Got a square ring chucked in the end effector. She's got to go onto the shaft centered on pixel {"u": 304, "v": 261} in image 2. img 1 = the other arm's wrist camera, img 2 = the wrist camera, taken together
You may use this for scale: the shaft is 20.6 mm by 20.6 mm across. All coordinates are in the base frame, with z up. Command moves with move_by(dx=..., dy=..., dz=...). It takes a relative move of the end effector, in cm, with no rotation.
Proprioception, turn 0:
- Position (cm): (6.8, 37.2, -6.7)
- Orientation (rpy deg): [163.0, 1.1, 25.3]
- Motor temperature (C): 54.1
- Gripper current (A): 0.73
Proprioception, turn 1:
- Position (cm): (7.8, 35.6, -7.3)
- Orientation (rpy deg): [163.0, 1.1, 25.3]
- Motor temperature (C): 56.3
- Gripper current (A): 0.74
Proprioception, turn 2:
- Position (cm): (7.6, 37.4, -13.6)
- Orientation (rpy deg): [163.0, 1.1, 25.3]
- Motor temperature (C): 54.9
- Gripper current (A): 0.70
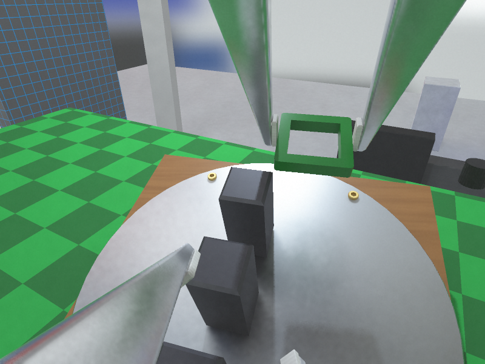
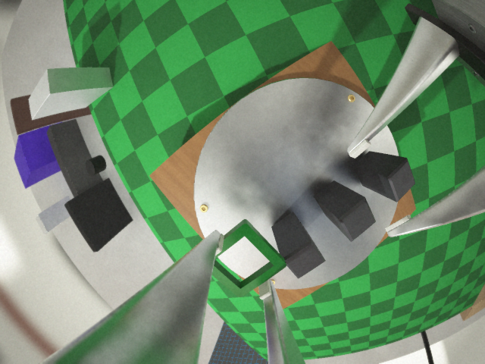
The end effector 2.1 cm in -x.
move_by(dx=-2.1, dy=0.0, dz=0.0)
